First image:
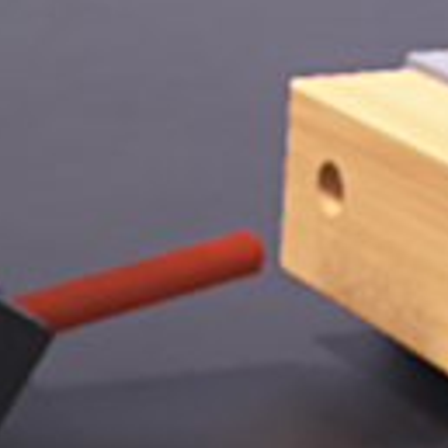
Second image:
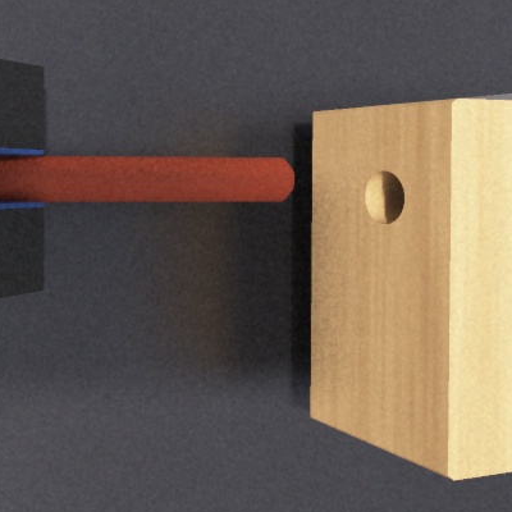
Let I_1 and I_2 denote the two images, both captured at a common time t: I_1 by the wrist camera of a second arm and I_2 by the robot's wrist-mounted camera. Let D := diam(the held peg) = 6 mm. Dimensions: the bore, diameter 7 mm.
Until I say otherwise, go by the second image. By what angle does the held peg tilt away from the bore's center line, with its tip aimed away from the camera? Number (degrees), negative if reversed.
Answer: -10.2
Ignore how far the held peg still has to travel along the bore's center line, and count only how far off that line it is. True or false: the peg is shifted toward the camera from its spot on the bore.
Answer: False
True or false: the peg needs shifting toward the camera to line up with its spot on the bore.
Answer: True
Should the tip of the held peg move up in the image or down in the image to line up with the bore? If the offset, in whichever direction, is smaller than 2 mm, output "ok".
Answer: down
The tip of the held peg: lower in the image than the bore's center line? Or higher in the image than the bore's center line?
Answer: higher
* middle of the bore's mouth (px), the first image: (330, 187)
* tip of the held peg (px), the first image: (258, 249)
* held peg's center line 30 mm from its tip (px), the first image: (46, 312)
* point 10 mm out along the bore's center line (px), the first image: (261, 194)
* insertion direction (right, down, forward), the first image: [0.92, -0.10, 0.37]
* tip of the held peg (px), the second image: (287, 179)
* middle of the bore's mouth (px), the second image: (384, 197)
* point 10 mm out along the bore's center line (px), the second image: (320, 198)
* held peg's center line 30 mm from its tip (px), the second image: (72, 178)
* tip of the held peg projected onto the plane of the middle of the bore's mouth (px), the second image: (340, 179)
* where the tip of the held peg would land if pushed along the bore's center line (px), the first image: (317, 242)
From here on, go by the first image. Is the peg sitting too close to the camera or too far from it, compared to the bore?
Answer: Too far
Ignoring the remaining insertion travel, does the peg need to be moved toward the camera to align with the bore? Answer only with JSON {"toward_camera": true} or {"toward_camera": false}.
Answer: {"toward_camera": true}
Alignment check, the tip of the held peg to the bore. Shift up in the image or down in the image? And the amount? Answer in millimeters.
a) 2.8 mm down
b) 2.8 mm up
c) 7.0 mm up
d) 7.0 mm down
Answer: c
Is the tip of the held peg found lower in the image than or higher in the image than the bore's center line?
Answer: lower
